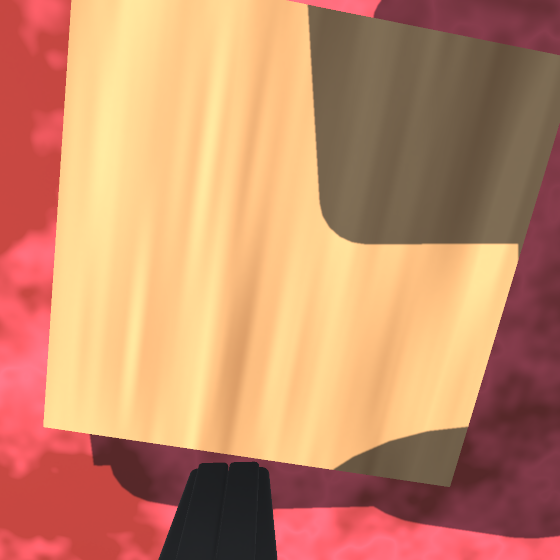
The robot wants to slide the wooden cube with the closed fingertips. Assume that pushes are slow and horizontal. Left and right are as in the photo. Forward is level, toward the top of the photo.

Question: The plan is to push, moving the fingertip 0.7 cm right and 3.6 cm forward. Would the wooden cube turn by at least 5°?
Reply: No.

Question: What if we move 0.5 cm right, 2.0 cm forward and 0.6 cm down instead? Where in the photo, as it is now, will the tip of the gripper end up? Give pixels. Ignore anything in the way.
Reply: [257, 410]

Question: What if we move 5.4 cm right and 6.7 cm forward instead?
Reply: [545, 176]

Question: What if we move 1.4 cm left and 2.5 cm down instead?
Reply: [184, 445]

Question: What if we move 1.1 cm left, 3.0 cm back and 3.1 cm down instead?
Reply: [202, 528]
